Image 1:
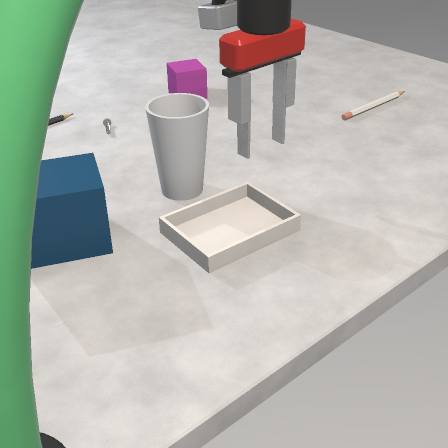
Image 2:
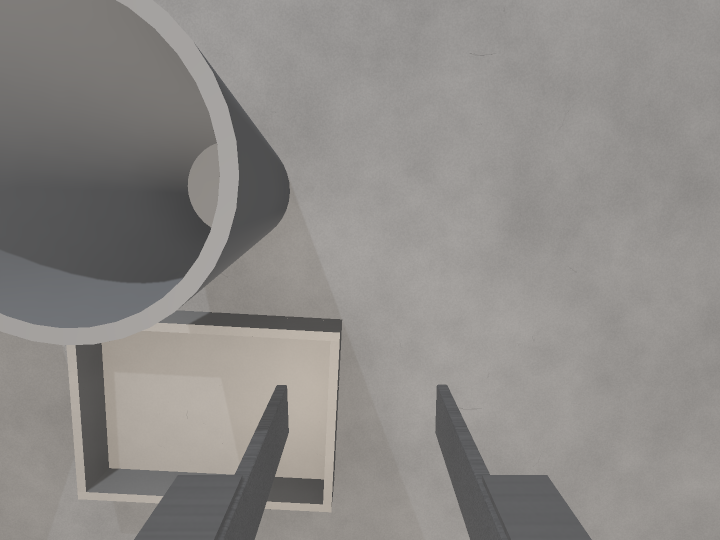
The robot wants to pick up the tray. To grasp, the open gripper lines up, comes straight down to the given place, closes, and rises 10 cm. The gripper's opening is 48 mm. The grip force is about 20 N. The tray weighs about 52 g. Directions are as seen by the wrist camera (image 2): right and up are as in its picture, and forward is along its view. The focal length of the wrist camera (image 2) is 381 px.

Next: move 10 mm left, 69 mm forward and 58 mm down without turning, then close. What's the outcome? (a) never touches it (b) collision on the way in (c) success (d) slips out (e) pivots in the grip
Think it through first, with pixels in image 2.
Open fingertips: (294, 472) and (388, 472)
Their height above the table: 4 mm
Way in: a finger hits the tray at (282, 501).
Answer: b

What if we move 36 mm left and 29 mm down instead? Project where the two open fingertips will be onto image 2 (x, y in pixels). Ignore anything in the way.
(179, 497) and (325, 497)

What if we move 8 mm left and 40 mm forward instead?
(287, 374) and (398, 374)
